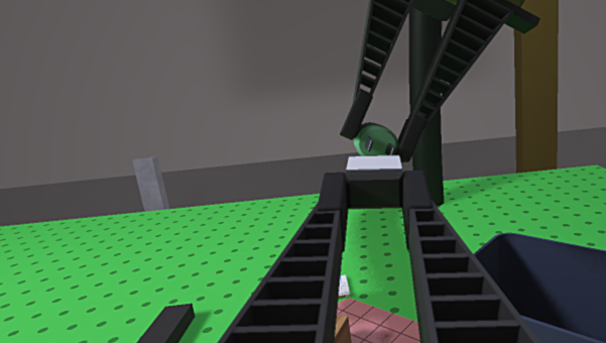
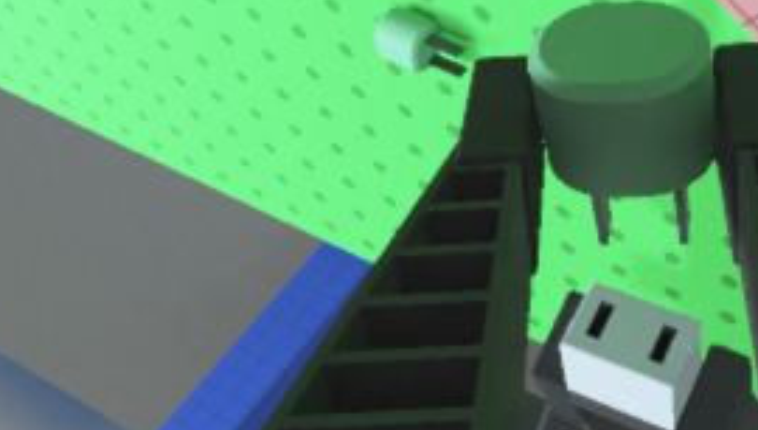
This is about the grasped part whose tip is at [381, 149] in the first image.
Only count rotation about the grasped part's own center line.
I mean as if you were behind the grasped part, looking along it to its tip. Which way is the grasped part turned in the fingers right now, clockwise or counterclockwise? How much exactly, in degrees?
6° clockwise
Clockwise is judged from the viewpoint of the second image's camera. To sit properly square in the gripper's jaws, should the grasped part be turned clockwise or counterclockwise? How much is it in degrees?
6° counterclockwise
